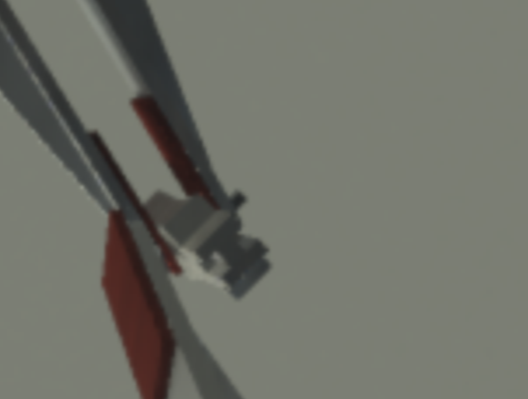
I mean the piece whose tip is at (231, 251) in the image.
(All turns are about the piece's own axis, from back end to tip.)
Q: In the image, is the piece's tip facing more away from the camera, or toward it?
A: Toward
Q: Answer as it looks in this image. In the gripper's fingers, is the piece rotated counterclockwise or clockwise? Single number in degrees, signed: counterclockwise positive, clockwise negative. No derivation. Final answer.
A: 13.5
